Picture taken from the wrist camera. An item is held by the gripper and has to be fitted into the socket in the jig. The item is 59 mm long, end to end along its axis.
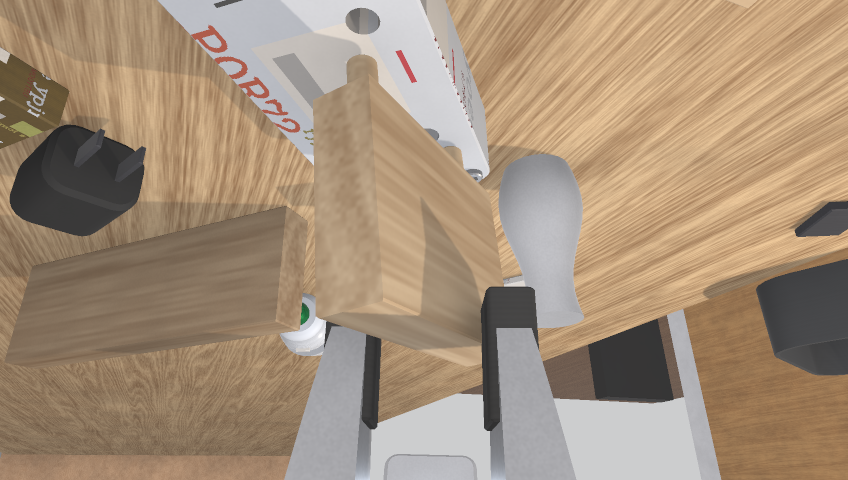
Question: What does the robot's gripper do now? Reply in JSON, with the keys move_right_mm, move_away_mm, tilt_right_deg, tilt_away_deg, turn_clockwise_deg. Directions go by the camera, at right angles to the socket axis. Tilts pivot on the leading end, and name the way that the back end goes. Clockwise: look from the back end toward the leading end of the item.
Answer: {"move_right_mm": -3.0, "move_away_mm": -7.8, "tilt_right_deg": -4, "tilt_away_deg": 0, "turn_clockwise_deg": 11}
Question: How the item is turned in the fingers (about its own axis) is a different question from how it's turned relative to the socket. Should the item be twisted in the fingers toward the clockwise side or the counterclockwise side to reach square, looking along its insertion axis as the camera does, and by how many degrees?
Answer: the clockwise side, 29 degrees
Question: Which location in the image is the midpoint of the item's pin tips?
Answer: (410, 113)
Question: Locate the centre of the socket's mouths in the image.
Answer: (398, 86)
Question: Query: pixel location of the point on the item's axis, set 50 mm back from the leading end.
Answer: (429, 298)
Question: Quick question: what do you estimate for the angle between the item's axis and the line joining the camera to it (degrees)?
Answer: 53°
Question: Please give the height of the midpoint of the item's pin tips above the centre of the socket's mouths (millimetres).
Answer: 1.9 mm
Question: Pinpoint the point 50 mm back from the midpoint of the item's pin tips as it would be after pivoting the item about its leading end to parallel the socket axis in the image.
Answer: (413, 299)
